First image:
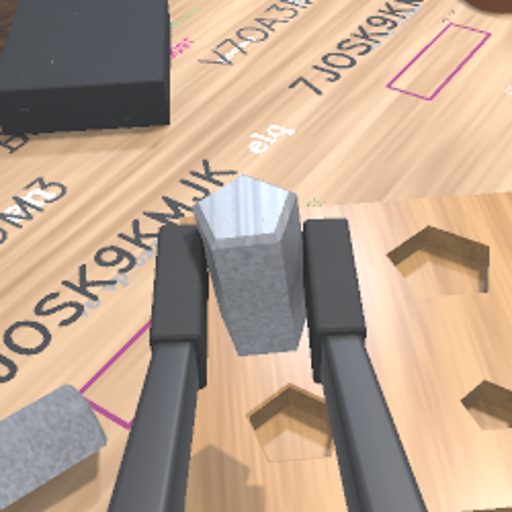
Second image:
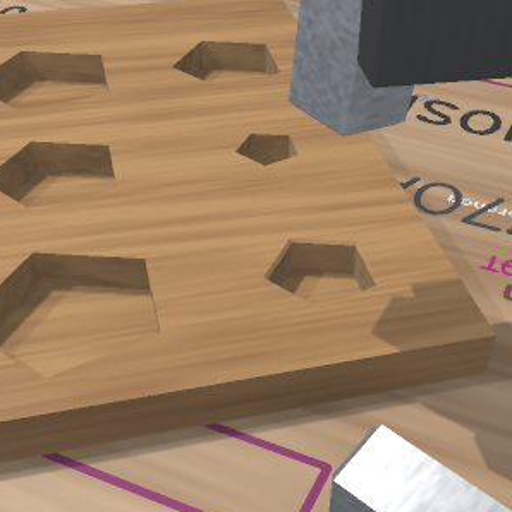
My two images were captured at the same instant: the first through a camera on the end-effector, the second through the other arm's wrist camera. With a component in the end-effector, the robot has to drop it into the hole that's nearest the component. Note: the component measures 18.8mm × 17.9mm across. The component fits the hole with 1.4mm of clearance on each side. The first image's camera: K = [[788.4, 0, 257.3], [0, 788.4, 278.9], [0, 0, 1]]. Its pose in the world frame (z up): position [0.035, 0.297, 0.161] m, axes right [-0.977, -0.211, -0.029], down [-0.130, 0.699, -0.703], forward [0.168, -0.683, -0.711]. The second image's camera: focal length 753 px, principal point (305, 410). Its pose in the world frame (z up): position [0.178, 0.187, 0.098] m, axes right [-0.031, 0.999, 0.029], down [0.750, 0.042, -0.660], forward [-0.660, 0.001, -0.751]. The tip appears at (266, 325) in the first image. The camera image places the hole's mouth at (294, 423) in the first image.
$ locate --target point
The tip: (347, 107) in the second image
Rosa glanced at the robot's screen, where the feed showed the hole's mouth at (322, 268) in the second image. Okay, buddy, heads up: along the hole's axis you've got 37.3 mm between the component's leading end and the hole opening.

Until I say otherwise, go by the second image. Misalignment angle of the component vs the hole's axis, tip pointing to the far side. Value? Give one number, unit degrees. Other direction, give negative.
4

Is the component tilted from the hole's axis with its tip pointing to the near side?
no

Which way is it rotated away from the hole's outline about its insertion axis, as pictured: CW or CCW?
CW

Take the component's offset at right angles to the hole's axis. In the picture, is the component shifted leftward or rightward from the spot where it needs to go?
It's shifted rightward.

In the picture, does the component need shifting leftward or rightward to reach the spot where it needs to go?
It needs shifting leftward.

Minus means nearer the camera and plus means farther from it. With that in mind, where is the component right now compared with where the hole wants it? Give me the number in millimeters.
-5.5 mm

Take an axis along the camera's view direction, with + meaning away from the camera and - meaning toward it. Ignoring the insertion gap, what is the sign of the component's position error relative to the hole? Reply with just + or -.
-

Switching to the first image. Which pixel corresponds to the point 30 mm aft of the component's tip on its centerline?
(247, 224)

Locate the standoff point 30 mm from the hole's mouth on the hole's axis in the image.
(295, 343)

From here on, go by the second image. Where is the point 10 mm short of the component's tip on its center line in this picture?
(358, 47)

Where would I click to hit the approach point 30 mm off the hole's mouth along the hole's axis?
(330, 131)

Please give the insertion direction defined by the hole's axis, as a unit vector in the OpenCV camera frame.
[-0.03, 0.66, 0.75]

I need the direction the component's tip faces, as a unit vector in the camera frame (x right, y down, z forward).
[-0.12, 0.59, 0.80]

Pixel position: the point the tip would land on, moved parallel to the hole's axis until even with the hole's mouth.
(334, 286)

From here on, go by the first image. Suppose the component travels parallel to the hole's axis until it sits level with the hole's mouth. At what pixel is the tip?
(270, 428)
